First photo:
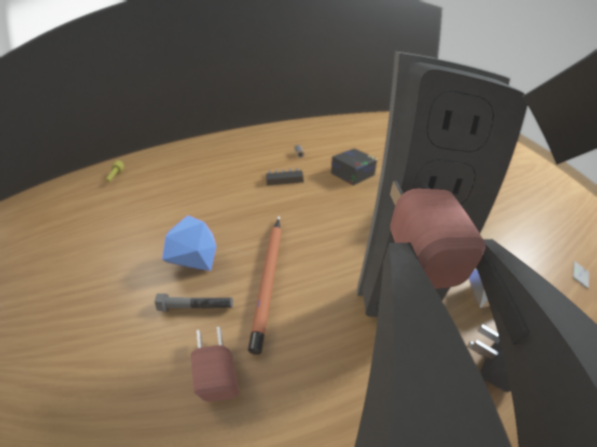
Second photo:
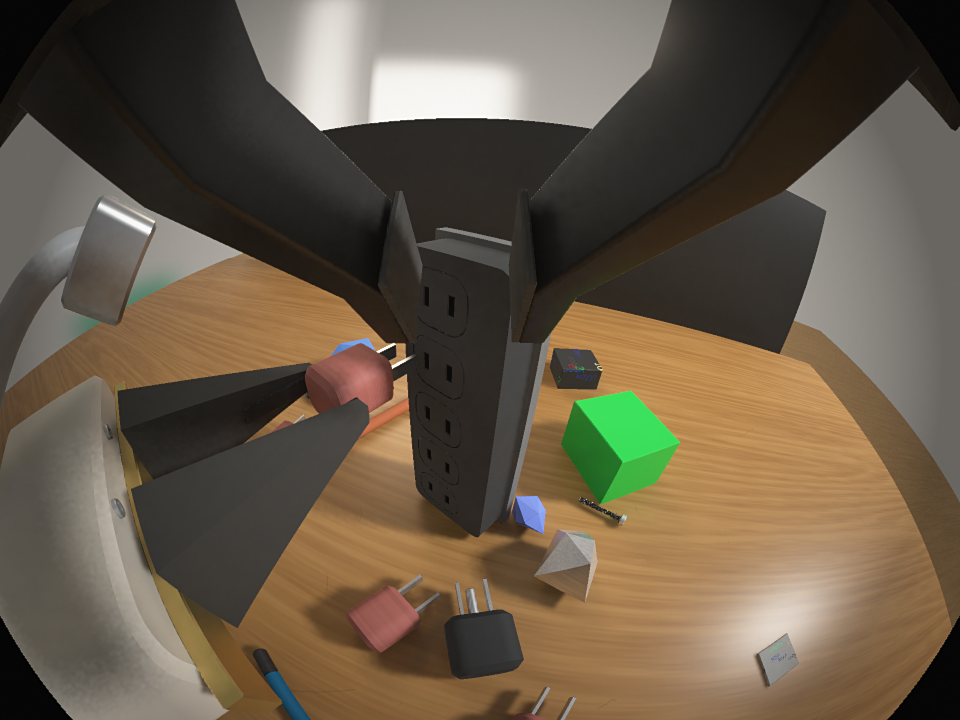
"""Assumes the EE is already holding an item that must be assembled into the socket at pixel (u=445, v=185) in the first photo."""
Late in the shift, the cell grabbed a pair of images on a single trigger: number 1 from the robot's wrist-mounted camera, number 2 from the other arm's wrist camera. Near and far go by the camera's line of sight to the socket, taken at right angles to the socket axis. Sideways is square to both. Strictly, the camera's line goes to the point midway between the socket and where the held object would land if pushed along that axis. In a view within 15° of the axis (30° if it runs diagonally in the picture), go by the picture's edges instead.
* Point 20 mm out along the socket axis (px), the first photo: [463, 215]
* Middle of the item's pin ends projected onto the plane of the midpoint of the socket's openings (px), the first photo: [406, 185]
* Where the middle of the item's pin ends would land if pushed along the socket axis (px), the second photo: [408, 353]

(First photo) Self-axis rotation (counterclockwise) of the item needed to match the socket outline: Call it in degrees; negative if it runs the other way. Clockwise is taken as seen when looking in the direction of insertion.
1

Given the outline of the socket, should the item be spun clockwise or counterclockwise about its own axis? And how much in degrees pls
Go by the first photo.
1 degree counterclockwise
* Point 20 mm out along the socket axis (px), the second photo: [397, 388]
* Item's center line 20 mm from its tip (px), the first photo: [425, 219]
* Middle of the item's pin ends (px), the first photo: [407, 187]

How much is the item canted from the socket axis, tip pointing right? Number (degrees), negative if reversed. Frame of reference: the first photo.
-3
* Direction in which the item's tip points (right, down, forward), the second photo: [0.59, -0.39, 0.71]
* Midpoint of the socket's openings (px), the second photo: [437, 367]
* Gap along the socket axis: 2 mm
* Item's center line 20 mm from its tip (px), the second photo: [368, 374]
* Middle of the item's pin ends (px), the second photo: [405, 355]

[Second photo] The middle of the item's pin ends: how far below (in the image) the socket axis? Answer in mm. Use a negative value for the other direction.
-10

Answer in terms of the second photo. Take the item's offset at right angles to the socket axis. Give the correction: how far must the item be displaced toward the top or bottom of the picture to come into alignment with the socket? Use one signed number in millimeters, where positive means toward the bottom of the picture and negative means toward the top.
+10 mm
